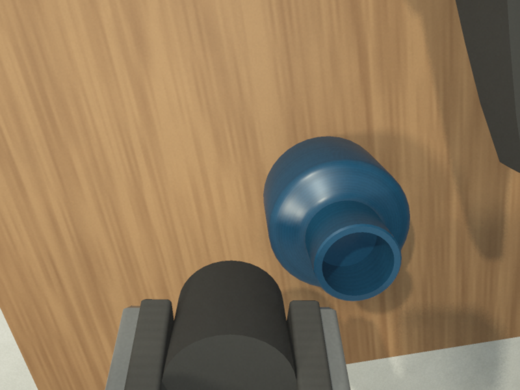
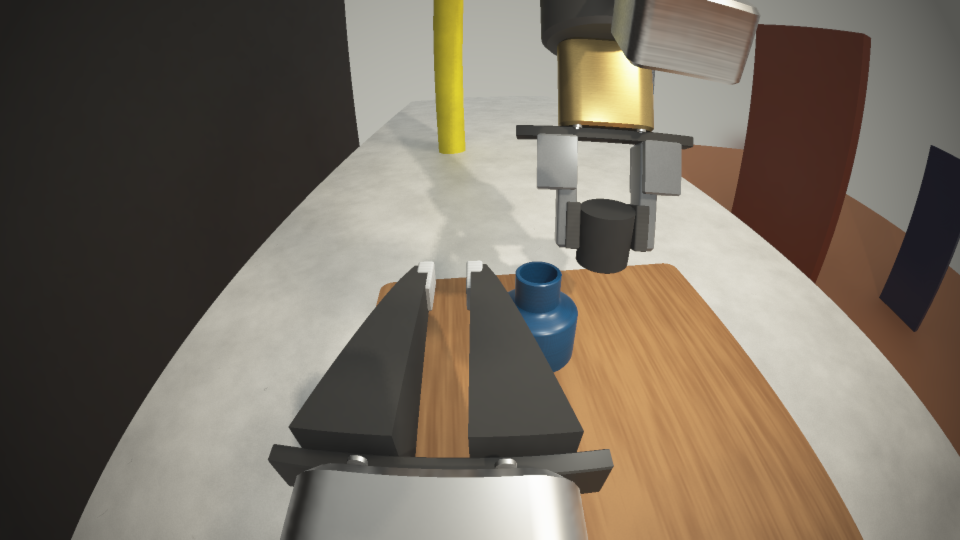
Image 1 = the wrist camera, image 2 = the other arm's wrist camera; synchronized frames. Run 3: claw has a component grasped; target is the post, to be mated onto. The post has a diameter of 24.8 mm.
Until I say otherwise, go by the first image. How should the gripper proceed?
Move the component 37.3 mm right and 3.2 mm closer to the camera. Then guide it straight on.
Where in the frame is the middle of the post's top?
(358, 264)
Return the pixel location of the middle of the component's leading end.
(230, 305)
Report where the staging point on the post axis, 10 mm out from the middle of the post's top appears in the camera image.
(367, 284)
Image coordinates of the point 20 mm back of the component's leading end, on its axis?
(230, 355)
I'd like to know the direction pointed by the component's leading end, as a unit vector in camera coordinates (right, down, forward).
[-0.04, -0.38, 0.92]
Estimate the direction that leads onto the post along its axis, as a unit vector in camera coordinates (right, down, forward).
[-0.04, -0.38, 0.93]
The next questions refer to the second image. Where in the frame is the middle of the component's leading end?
(601, 260)
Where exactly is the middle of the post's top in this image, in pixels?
(538, 272)
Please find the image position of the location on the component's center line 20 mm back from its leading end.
(605, 227)
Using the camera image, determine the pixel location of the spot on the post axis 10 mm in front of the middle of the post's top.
(539, 256)
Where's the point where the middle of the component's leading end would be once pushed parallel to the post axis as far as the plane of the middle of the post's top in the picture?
(601, 263)
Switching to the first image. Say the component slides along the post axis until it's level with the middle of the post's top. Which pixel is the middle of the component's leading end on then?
(231, 301)
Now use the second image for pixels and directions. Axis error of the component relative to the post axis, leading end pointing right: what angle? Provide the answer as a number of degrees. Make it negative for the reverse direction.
0.0
